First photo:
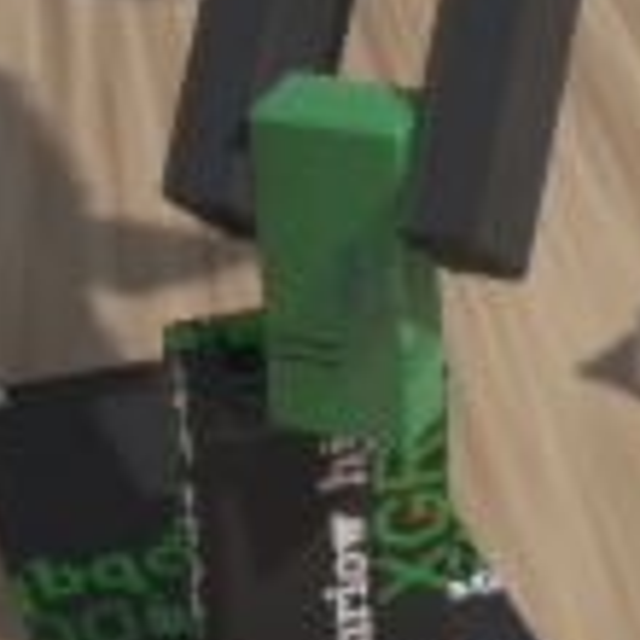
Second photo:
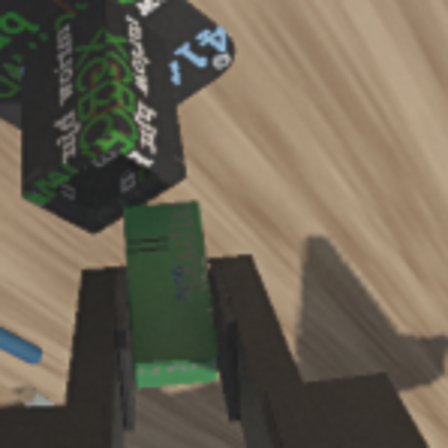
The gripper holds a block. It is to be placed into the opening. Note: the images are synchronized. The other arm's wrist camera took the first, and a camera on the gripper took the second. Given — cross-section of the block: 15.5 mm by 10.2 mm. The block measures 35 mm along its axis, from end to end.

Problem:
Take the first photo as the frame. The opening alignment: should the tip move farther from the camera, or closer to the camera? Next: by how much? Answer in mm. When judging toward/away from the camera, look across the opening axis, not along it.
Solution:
farther, 14.6 mm
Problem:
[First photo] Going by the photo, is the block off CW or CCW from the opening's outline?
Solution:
It's off 40° CW.
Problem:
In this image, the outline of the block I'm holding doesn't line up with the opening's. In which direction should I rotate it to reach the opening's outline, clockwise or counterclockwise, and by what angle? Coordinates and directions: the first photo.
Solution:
Counterclockwise, 40°.
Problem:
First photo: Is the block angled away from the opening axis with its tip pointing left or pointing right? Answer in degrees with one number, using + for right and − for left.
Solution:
+1
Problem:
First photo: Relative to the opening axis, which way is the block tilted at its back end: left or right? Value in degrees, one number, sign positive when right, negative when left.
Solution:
-1
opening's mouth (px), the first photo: (303, 348)
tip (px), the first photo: (358, 415)
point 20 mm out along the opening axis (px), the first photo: (296, 180)
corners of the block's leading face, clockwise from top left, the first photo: (310, 383), (438, 404), (408, 449), (277, 426)
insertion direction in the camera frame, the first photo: [0.00, 0.85, 0.52]
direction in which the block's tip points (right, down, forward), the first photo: [0.02, 0.85, 0.53]
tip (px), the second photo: (161, 215)
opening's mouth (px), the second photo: (103, 186)
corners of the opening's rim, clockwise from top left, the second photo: (52, 194), (114, 153), (154, 178), (93, 216)
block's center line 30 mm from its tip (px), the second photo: (174, 349)
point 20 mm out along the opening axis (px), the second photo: (110, 274)
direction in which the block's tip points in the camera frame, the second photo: [-0.03, -0.75, 0.66]
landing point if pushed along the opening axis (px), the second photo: (161, 214)
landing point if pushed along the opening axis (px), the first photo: (358, 418)
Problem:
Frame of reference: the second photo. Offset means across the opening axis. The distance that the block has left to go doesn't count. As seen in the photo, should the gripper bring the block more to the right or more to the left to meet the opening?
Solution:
It should bring it more to the left.
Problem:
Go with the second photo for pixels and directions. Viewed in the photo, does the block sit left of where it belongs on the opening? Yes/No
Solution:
No
